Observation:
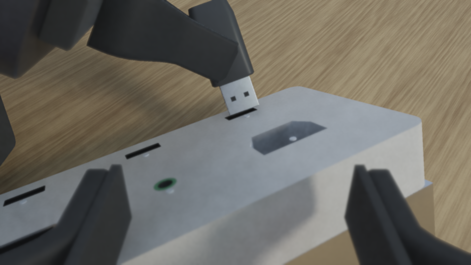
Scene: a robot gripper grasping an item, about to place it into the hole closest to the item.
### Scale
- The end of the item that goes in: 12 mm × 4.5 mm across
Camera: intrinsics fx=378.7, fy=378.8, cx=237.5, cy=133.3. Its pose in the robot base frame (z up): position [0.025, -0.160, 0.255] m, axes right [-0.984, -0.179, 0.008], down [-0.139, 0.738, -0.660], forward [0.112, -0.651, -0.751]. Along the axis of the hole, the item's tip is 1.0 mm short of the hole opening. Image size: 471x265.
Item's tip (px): [244, 110]
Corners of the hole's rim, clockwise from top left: [223, 117], [252, 107], [258, 109], [229, 120]
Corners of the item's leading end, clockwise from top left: [229, 114], [257, 104], [259, 105], [230, 116]
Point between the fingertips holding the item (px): [225, 58]
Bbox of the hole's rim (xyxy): [223, 107, 258, 120]
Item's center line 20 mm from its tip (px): [226, 60]
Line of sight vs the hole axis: 71°
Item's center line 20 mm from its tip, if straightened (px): [232, 59]
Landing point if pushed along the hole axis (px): [244, 112]
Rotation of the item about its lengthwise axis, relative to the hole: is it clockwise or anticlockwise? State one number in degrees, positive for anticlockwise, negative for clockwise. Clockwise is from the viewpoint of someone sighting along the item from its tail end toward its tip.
-15
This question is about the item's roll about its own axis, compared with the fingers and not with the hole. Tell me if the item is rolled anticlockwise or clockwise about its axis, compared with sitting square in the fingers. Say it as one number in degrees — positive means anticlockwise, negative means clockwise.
-2
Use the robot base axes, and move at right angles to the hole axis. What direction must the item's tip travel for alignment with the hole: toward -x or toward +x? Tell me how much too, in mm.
1 mm +x
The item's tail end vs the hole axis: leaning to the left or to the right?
Left
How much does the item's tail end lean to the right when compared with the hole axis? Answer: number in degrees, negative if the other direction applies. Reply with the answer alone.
-6
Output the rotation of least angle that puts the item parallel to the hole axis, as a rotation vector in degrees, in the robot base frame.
[-9, -9, -1]
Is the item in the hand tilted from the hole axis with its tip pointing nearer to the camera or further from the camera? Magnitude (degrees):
11° nearer
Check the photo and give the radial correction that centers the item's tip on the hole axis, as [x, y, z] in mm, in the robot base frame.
[1.3, 0.8, -0.1]
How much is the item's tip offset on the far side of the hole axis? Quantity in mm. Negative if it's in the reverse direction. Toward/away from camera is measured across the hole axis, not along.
0
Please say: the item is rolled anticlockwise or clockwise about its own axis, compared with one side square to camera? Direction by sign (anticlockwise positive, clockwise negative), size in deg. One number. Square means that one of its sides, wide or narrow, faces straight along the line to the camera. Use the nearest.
+5
